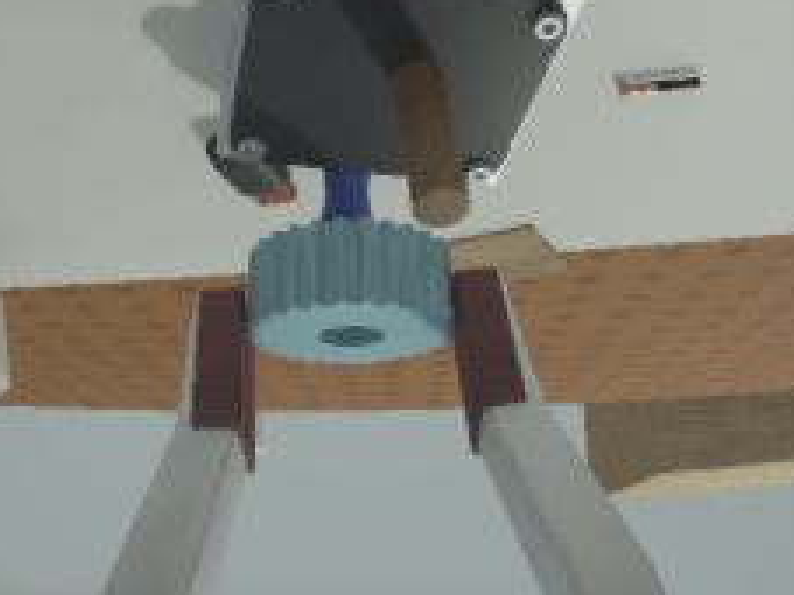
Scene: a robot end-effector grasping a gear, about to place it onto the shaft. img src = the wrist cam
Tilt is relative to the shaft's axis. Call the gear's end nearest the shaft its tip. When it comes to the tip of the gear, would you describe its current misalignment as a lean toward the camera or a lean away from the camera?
Toward
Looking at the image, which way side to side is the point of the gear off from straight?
Right
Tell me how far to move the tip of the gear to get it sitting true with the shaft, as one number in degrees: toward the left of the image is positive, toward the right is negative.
4°
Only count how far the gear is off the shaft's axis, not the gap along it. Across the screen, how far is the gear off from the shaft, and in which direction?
17.6 mm to the left
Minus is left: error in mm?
-17.6 mm
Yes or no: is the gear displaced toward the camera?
Yes
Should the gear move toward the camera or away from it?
away
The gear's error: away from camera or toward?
Toward the camera.
